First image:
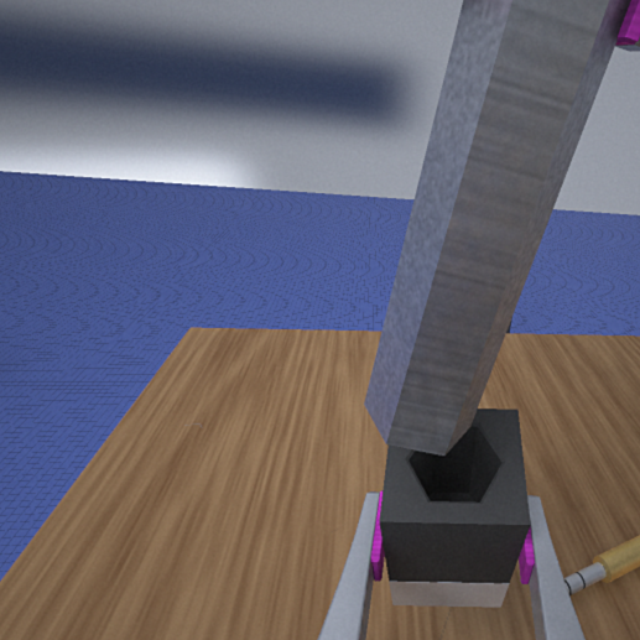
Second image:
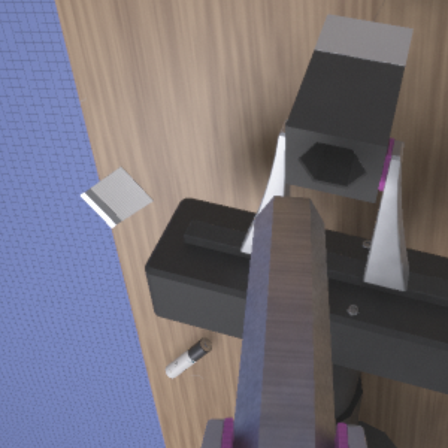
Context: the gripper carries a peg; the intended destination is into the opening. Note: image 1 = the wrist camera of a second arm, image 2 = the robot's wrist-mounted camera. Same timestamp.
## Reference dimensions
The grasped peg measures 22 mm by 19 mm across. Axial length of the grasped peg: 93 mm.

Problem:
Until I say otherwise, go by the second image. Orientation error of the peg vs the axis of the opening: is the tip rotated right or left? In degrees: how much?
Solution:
left, 11°

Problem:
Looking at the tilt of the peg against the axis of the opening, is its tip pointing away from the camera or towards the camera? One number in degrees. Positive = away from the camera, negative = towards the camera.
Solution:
18

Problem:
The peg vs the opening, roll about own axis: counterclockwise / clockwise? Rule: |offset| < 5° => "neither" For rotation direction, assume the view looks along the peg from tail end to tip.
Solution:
neither

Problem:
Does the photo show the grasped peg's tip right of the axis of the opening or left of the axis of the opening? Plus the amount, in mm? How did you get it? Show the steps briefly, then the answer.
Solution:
Tip at (289, 218), opening at (332, 166)
Gap along the axis ≈ 22.0 mm
Pushed straight in, it lands at (306, 167)
Its miss has a component of 24.2 px left
Scale that way ≈ 2.99 px/mm
Offset = 24.2 / 2.99 = 8.1 mm
=> left, 8.1 mm

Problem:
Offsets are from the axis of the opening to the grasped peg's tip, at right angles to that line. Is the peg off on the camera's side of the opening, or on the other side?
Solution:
the other side

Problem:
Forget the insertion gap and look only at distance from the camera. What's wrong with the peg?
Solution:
Too far from the camera.
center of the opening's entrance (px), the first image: (455, 460)
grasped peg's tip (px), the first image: (417, 418)
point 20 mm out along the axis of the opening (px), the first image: (459, 412)
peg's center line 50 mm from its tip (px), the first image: (492, 177)
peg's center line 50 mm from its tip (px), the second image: (286, 349)
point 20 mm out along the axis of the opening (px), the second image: (318, 214)
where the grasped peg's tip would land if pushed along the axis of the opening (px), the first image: (418, 471)

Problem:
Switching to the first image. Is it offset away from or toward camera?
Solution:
Toward

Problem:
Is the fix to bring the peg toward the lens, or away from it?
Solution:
Away from the lens, 3.2 mm.
